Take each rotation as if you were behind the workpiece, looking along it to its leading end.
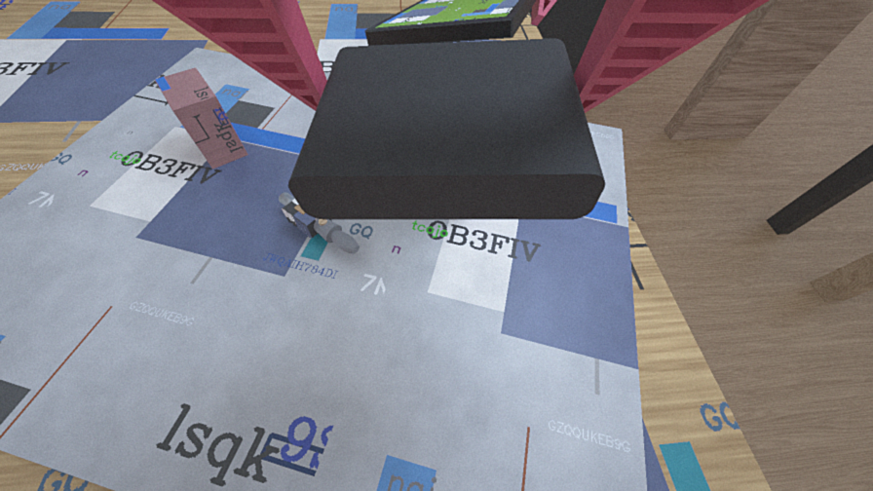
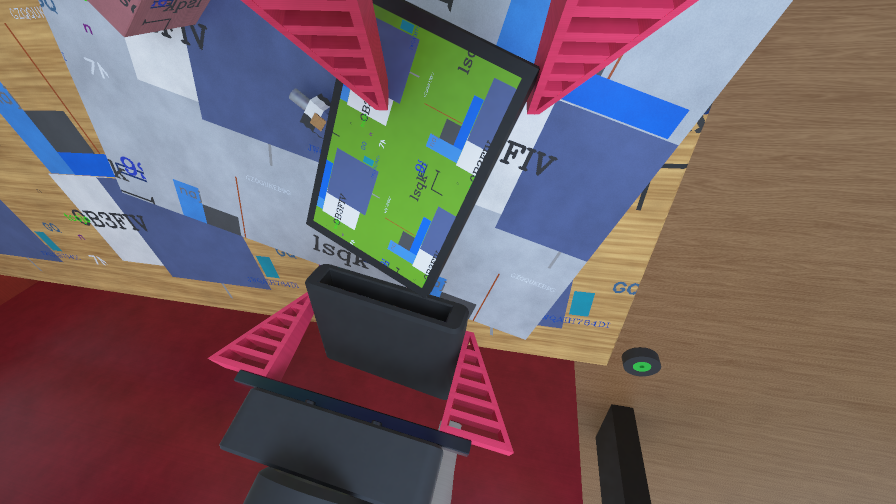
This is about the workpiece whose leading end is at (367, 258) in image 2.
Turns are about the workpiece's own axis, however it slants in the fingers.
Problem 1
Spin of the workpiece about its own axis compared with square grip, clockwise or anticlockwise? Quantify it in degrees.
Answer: clockwise, 21.5°
